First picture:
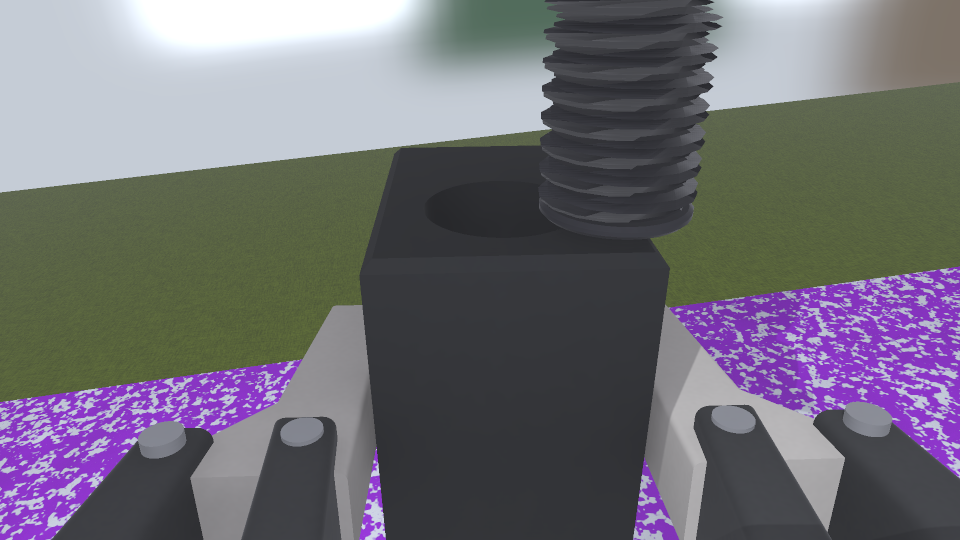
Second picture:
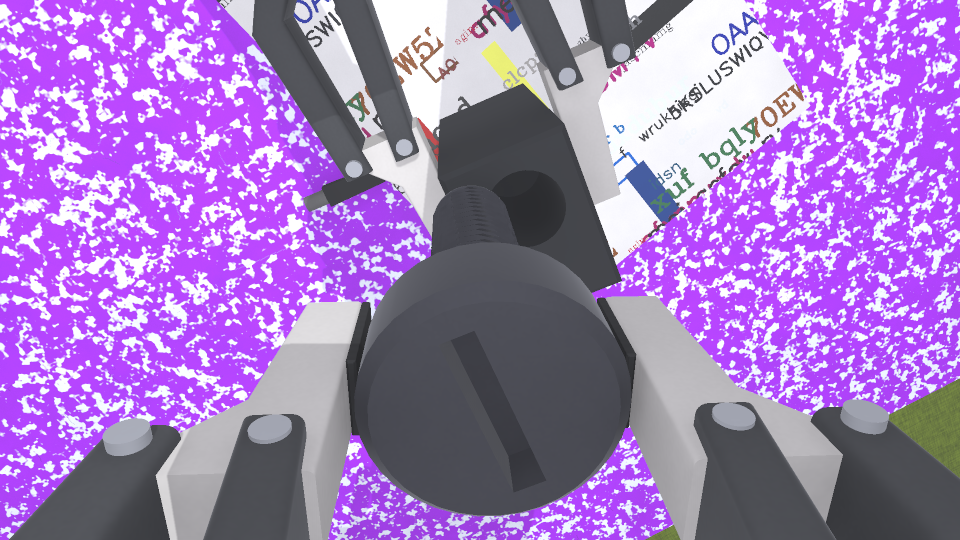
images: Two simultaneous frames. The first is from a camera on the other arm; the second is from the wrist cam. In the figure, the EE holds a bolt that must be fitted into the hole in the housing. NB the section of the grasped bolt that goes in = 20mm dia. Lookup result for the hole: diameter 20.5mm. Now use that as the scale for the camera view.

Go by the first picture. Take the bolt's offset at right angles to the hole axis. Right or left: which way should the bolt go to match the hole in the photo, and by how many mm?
Left, 14.5 mm
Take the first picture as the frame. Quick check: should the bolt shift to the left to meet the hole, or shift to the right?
It should shift to the left.
